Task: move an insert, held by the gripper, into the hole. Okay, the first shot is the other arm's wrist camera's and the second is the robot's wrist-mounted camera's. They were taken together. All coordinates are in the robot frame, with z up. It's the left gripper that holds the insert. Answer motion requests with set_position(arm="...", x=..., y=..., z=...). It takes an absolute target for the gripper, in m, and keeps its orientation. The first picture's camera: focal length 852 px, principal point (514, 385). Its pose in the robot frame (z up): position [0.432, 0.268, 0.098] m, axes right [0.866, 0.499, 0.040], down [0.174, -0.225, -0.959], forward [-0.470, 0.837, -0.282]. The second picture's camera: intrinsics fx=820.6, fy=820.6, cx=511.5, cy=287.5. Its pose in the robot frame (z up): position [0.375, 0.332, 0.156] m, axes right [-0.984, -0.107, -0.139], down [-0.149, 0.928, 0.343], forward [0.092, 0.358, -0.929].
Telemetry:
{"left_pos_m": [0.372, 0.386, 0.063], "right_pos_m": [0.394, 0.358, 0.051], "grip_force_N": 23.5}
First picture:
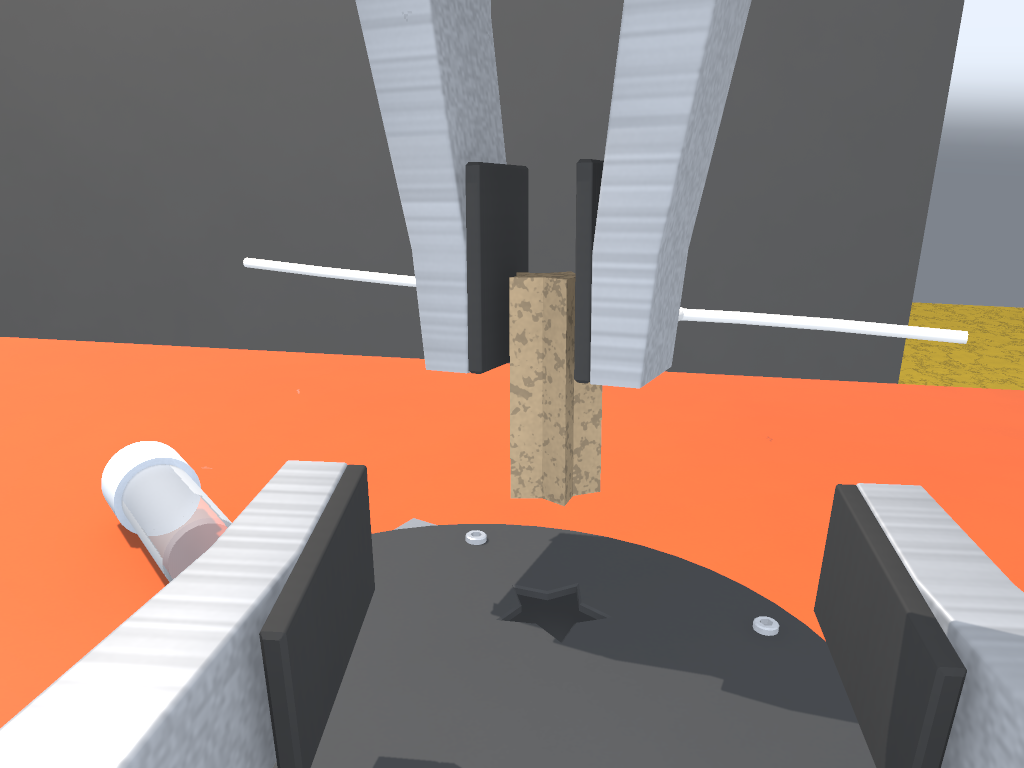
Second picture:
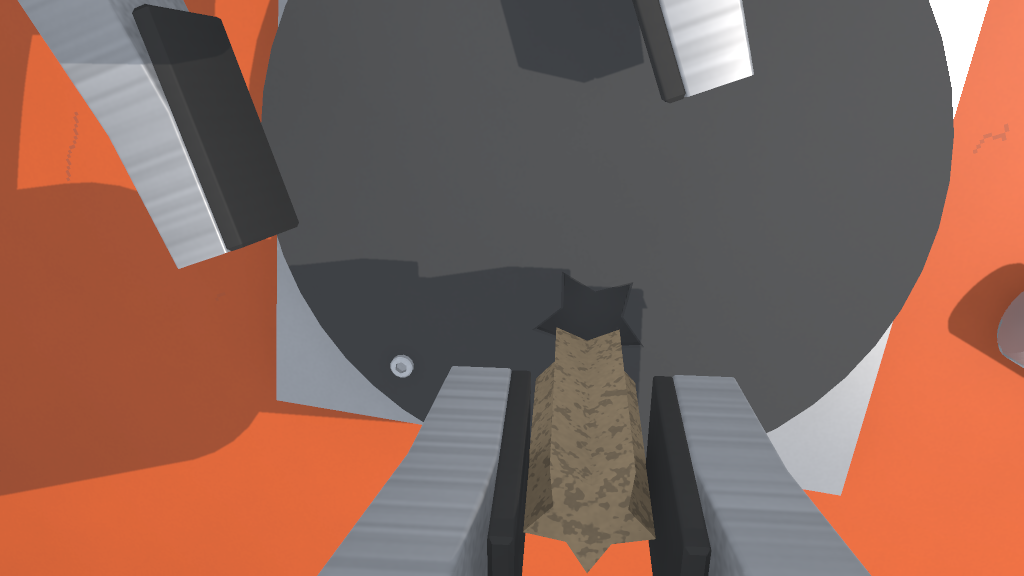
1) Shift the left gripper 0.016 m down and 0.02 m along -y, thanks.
set_position(arm="left", x=0.372, y=0.366, z=0.047)
